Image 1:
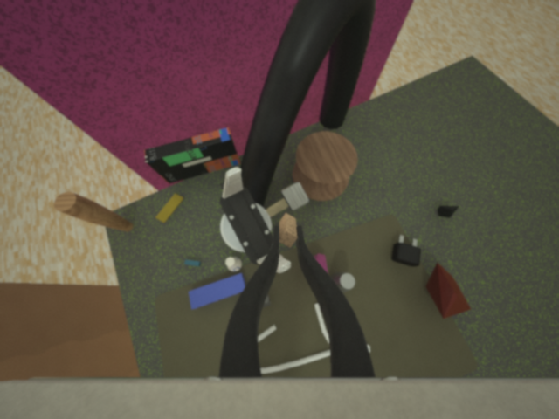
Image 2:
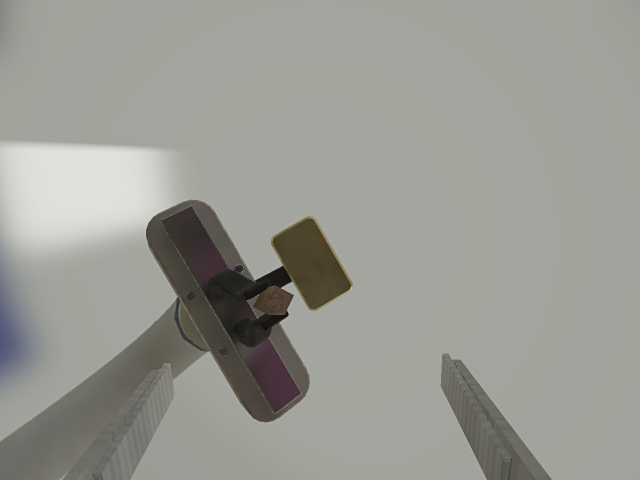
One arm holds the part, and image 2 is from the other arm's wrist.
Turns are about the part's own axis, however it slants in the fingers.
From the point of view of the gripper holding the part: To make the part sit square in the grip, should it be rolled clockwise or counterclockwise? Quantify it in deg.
32° counterclockwise
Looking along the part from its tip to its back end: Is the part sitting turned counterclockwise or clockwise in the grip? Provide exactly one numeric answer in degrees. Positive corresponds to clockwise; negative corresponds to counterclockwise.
-32
